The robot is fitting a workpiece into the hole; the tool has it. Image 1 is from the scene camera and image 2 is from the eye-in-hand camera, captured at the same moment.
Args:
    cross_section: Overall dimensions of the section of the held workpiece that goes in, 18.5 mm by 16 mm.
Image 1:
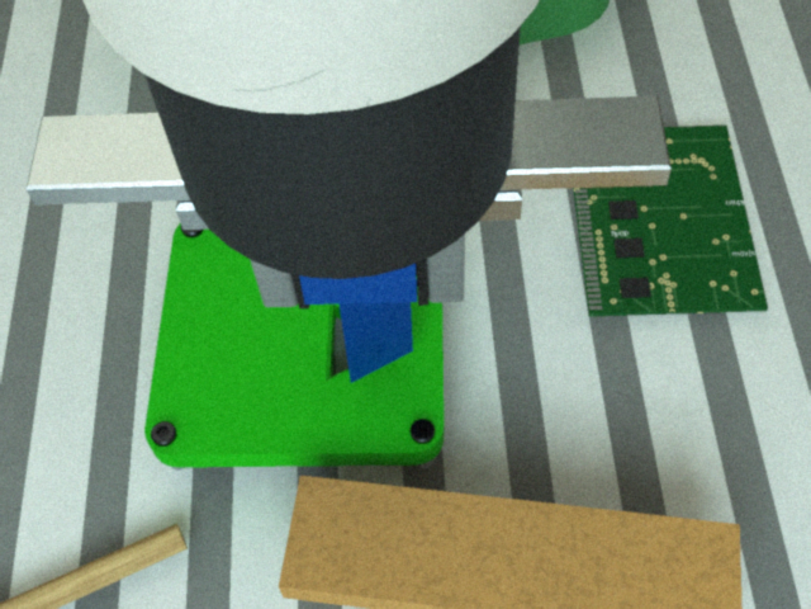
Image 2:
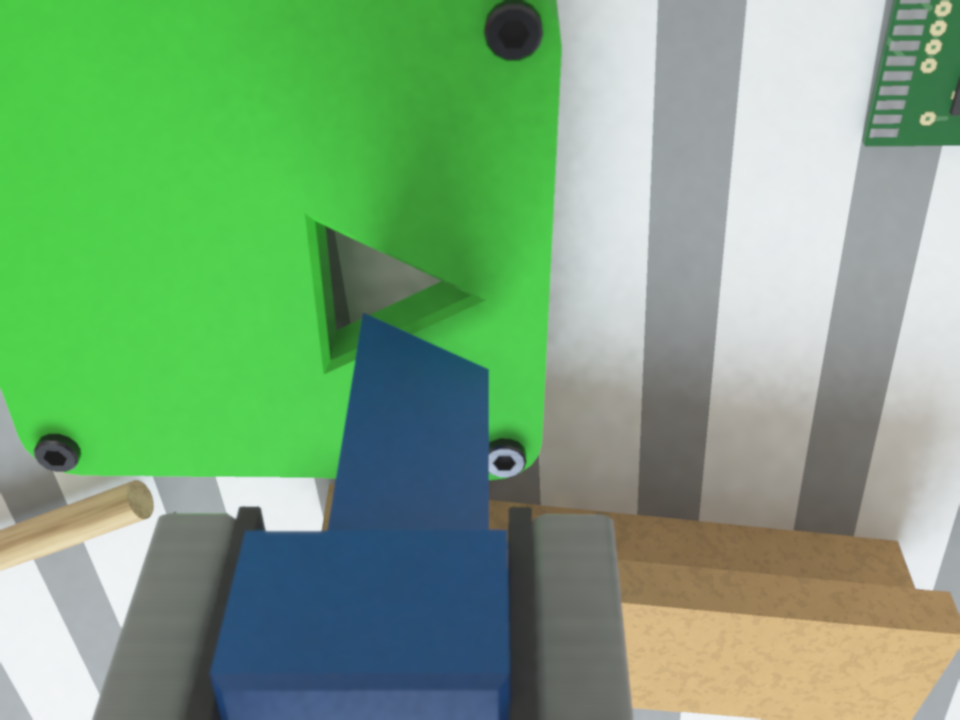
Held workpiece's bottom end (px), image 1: (372, 351)
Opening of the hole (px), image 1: (355, 337)
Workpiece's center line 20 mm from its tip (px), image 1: (367, 309)
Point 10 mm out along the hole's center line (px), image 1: (352, 318)
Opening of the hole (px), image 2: (371, 298)
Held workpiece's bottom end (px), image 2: (408, 369)
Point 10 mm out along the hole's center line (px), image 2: (364, 345)
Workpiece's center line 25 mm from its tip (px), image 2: (395, 502)
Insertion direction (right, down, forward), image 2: [0.01, -0.63, 0.78]
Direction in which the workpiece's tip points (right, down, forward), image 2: [0.01, -0.60, 0.80]
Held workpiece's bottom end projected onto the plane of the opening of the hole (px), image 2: (411, 343)
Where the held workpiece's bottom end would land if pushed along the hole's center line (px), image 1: (373, 362)
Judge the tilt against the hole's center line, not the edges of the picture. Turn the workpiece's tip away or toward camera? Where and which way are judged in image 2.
toward
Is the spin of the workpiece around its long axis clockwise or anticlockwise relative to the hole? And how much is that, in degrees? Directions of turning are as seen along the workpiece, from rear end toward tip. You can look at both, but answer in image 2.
Anticlockwise, 1 degree
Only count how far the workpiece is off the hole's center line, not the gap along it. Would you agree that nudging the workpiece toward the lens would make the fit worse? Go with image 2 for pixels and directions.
No
